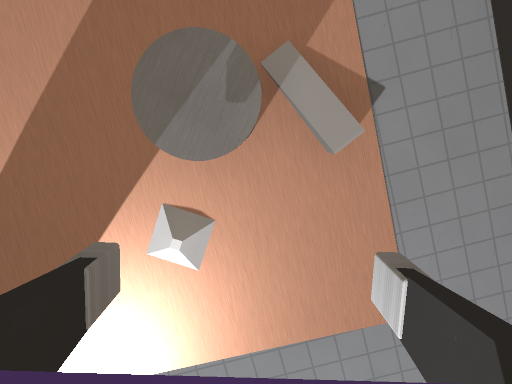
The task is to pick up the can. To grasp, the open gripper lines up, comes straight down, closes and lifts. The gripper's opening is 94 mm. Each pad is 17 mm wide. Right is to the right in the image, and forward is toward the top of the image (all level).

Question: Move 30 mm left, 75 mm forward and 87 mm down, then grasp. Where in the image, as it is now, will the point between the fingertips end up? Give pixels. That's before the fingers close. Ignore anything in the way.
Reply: (195, 90)

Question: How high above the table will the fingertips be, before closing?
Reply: 97 mm

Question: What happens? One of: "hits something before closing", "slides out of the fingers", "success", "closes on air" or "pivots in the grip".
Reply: success
